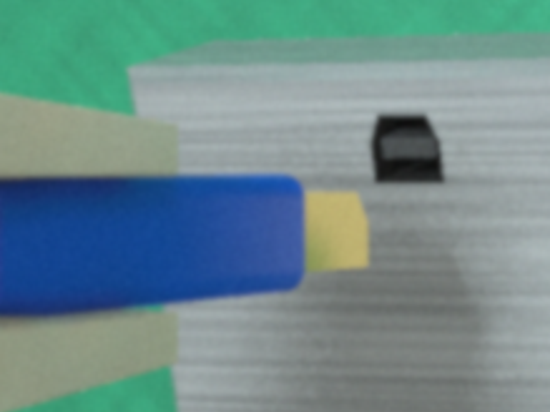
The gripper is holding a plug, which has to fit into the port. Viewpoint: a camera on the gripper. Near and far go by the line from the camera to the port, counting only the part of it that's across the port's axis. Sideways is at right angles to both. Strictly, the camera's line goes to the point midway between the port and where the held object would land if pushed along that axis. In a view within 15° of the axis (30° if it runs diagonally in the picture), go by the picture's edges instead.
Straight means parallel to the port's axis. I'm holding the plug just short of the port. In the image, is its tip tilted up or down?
Down
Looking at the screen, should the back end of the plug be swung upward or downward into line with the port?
downward
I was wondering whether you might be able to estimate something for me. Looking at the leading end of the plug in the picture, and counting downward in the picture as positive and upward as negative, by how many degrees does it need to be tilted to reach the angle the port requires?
-13.1°
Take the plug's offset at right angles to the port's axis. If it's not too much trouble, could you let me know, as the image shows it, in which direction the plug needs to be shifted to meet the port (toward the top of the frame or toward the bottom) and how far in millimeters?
Toward the top of the frame, 4.0 mm
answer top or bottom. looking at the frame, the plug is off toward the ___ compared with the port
bottom
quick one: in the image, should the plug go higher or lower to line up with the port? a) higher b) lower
a
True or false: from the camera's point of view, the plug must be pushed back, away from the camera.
True
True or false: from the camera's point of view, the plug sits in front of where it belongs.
True
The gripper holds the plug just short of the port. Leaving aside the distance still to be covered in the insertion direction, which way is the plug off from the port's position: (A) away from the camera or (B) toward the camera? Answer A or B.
B
